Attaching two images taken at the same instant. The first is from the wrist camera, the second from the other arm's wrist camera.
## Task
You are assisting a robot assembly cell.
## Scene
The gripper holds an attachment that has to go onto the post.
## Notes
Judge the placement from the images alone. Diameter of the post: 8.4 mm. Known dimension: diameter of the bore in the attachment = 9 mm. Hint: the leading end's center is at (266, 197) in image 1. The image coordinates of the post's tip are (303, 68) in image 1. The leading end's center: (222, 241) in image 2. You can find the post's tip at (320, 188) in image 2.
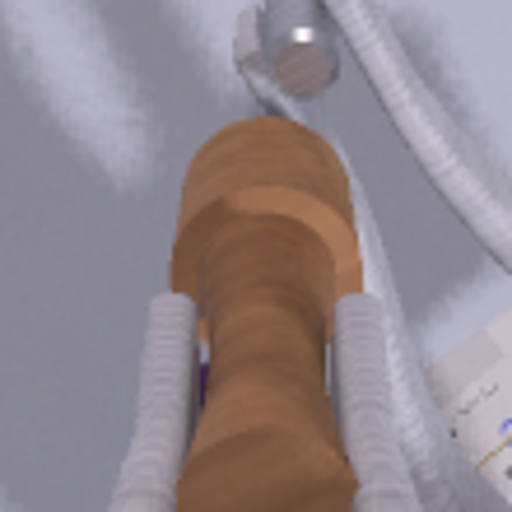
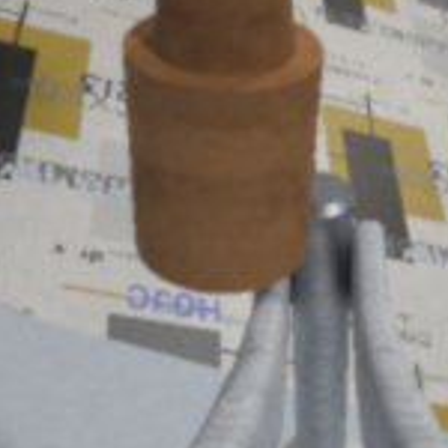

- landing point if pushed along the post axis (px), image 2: (223, 251)
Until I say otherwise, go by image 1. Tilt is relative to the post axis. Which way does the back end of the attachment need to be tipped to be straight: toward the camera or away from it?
The back end needs to be tipped away from the camera.
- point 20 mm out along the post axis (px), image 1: (307, 151)
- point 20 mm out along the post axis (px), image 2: (320, 44)
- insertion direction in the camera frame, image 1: [0.00, -0.57, 0.82]
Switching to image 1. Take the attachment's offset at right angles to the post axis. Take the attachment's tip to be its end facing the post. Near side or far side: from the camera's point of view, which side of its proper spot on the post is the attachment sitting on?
Far side
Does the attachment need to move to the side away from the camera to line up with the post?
No
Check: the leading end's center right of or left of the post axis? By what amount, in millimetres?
4.5 mm left
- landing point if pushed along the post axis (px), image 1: (266, 191)
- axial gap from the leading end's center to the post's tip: 1.6 mm
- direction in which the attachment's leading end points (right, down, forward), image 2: [-0.08, 0.78, 0.63]
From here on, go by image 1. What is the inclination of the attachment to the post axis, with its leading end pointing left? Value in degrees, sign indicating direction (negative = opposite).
0
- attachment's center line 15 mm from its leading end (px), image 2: (223, 123)
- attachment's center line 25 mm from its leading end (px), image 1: (266, 284)
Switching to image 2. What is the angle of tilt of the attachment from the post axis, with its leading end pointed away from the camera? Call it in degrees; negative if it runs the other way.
-7
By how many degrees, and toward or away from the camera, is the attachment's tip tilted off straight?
7 degrees, toward the camera.
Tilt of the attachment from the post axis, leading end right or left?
left
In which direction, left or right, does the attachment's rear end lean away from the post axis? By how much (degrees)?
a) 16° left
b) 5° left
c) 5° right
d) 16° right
c
